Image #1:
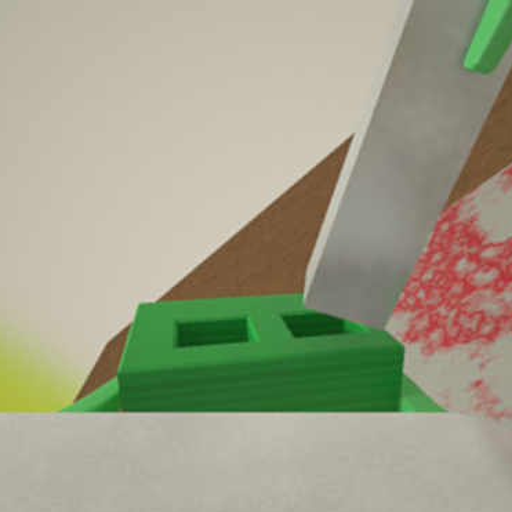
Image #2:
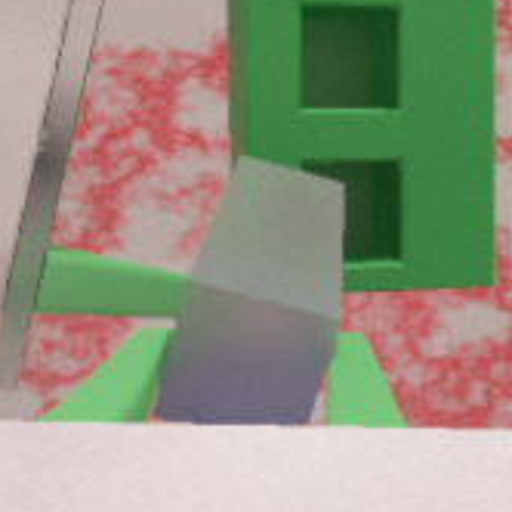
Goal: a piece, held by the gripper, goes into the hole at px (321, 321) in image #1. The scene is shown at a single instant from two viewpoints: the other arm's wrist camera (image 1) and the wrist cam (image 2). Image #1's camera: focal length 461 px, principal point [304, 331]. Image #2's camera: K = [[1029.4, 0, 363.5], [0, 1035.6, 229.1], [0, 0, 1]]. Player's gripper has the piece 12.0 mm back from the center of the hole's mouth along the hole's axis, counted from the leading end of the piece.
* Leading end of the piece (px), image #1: [342, 299]
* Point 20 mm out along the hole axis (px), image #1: [323, 253]
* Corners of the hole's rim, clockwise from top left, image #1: [280, 313], [344, 308], [367, 331], [295, 337]
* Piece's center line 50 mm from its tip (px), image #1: [432, 80]
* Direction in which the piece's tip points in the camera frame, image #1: [-0.30, 0.81, 0.51]
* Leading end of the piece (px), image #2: [278, 218]
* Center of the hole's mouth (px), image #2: [353, 213]
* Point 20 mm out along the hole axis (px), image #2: [381, 218]
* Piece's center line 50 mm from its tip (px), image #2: [254, 327]
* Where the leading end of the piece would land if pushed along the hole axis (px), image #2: [267, 215]
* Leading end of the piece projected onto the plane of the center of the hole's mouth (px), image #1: [340, 344]

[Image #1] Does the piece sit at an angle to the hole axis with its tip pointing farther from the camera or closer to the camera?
Farther

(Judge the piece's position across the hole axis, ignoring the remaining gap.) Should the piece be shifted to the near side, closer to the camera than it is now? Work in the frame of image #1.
No

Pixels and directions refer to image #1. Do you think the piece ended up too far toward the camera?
Yes

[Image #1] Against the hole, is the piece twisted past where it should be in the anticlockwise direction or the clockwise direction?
clockwise

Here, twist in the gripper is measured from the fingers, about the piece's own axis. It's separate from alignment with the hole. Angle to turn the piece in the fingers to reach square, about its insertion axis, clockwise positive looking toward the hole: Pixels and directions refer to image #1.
-15°

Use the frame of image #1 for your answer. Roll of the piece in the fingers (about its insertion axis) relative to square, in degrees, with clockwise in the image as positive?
15°

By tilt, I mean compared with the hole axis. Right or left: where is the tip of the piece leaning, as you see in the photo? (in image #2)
right
